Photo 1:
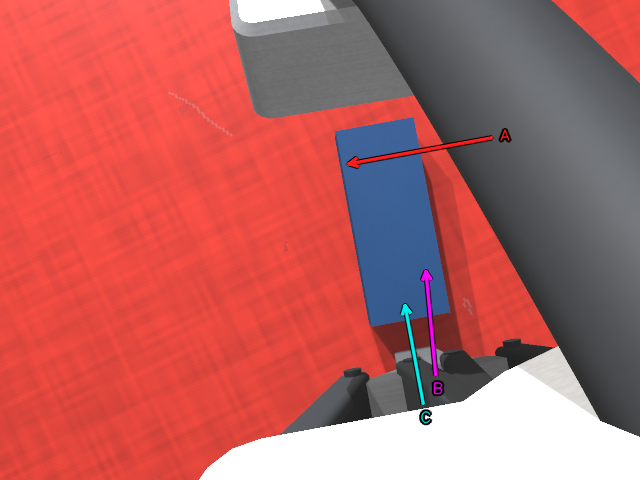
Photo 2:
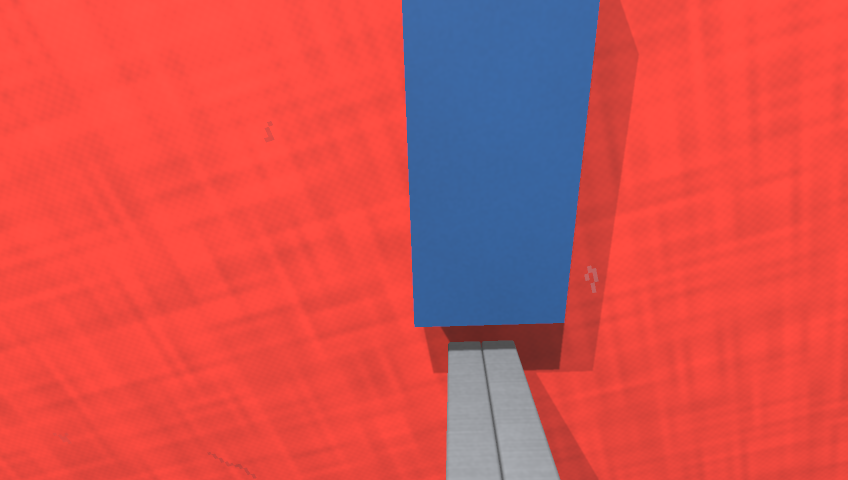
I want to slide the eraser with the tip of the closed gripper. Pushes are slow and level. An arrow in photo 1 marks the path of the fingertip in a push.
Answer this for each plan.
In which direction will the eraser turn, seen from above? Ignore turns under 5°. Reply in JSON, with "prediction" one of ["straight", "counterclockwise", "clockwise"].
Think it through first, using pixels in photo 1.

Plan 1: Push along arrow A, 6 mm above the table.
Center of mass: (390, 222)
Path: (491, 137) to (349, 163)
Looking along the push, its line passes 20 mm right of the center of mass.
Pushing on the right turns it counterclockwise.
Answer: {"prediction": "counterclockwise"}
